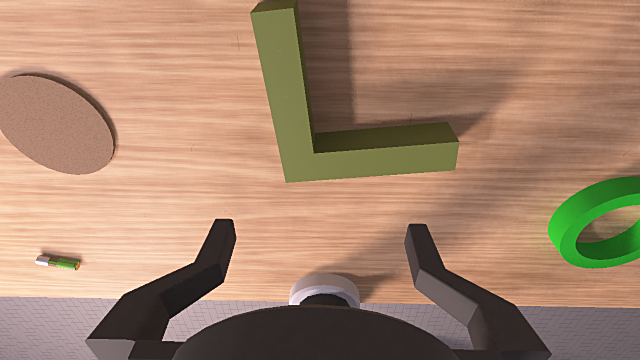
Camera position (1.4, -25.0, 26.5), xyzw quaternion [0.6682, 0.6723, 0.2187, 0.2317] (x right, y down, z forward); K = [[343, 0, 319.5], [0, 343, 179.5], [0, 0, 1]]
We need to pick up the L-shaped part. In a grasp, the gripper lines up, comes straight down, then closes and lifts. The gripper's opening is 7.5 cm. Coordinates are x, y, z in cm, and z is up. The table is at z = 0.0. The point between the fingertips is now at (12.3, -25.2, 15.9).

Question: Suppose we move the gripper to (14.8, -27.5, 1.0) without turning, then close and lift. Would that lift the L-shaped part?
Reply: Yes
